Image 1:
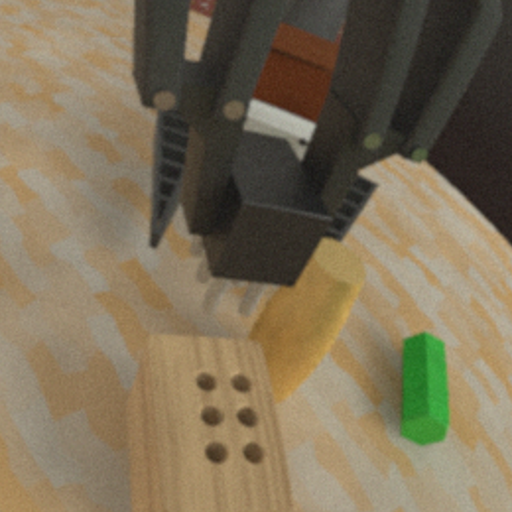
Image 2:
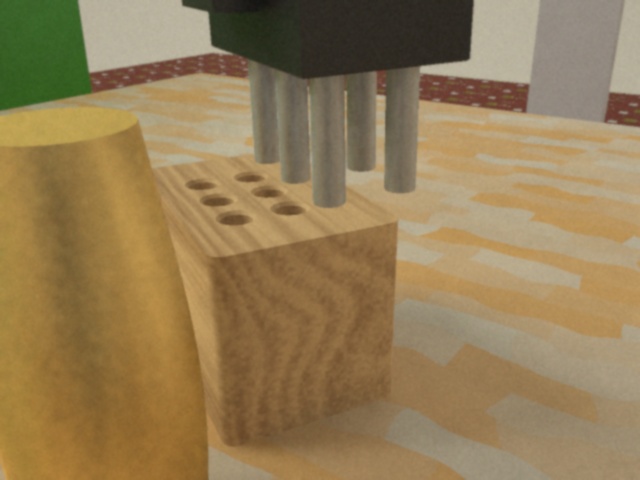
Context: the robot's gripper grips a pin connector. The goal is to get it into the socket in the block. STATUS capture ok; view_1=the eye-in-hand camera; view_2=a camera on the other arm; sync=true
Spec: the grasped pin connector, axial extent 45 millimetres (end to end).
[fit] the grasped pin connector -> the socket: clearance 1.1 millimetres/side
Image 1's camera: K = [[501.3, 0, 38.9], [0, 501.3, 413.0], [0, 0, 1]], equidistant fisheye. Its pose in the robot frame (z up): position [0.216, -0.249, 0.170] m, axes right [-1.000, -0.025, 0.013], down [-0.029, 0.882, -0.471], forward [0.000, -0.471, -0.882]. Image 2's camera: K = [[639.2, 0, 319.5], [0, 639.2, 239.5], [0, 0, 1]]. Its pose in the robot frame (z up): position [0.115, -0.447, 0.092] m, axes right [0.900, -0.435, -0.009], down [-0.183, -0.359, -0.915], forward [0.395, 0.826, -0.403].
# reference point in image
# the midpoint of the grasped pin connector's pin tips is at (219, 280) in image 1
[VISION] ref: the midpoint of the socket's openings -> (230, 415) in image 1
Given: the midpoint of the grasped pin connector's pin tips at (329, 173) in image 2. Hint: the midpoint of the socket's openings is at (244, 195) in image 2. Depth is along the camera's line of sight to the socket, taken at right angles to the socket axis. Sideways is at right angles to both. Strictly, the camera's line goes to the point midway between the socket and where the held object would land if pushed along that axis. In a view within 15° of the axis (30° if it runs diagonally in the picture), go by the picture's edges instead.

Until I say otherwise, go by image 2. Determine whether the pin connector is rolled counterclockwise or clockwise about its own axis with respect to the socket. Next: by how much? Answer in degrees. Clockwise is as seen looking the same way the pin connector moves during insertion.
0 degrees
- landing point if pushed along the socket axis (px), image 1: (206, 312)

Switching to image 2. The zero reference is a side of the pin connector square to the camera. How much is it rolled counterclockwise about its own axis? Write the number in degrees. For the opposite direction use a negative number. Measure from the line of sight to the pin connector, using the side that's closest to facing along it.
26
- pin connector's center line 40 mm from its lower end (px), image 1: (262, 181)
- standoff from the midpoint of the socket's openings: 16.3 mm

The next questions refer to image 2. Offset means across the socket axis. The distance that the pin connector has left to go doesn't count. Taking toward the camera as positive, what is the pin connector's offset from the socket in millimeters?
36.2 mm
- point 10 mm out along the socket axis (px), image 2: (241, 152)
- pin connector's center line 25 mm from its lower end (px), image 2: (325, 11)
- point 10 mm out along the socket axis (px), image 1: (241, 398)
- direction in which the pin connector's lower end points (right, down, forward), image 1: [-0.03, 0.47, 0.88]

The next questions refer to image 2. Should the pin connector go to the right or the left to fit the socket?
It should go to the left.

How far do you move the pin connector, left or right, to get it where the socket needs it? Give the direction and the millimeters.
16.2 mm left

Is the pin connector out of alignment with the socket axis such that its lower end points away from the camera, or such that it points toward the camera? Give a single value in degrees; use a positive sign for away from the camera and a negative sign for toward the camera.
0
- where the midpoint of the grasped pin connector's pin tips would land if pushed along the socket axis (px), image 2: (329, 262)
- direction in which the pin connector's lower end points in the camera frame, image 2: [0.03, 0.91, 0.41]
